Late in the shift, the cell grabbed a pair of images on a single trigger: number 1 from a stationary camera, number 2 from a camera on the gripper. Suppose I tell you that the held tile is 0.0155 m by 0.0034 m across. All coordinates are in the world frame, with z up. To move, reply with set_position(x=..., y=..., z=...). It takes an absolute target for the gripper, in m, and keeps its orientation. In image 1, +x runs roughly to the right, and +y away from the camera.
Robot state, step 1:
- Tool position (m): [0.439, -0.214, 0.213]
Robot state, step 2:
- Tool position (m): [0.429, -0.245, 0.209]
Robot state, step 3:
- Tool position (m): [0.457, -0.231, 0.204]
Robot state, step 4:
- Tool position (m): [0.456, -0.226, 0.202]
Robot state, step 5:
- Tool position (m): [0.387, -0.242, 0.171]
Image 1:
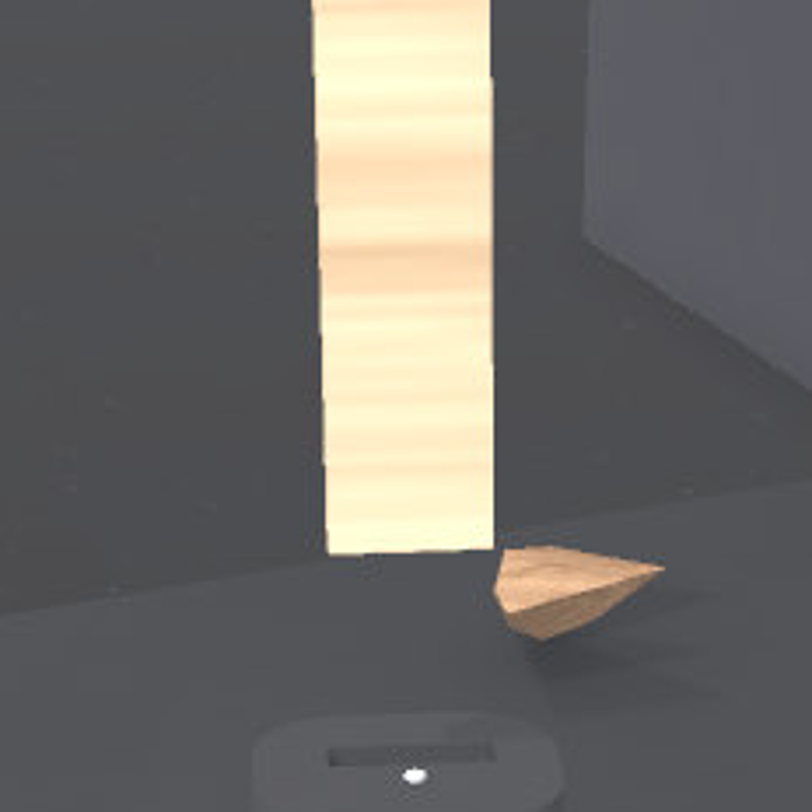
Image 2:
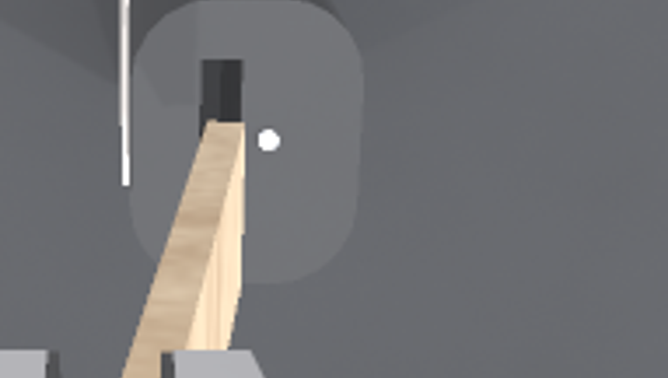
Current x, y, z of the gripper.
[0.387, -0.242, 0.171]
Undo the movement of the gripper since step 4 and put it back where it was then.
set_position(x=0.456, y=-0.226, z=0.202)
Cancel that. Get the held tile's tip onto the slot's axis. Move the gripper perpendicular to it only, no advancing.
set_position(x=0.387, y=-0.243, z=0.171)
